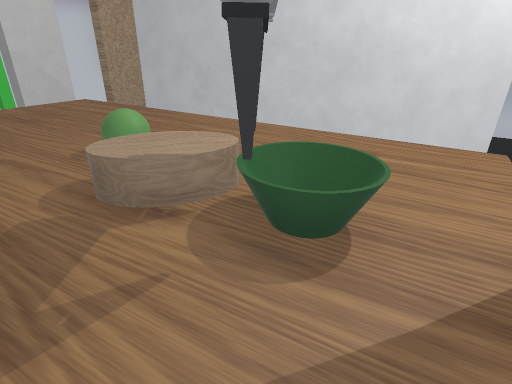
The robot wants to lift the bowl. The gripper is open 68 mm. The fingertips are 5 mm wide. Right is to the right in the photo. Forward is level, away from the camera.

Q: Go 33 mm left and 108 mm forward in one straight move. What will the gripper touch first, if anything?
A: Nothing
